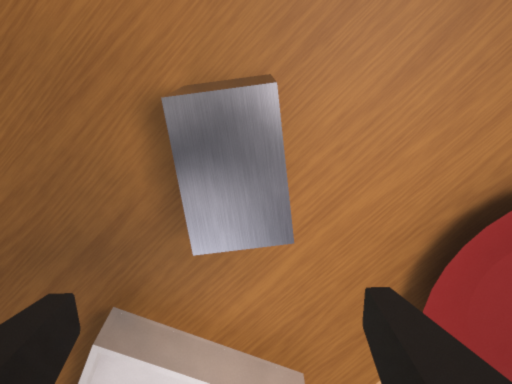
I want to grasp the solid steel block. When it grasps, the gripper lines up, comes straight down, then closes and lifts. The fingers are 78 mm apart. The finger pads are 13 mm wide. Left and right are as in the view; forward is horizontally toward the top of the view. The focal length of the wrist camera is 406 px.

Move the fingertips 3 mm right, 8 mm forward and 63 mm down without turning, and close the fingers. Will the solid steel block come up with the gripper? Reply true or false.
false

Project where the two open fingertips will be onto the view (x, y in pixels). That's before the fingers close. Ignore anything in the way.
(143, 201) and (333, 197)

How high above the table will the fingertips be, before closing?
61 mm

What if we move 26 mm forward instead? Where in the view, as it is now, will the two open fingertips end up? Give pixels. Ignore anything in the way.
(62, 222) and (372, 216)

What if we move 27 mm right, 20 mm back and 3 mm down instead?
(182, 361) and (444, 356)

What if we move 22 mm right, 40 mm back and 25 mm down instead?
(182, 363) and (396, 359)

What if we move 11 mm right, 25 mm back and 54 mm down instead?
(166, 283) and (351, 279)

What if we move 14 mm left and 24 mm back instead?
(43, 381) and (310, 376)

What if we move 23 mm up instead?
(34, 376) and (391, 369)

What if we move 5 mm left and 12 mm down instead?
(75, 287) and (335, 282)
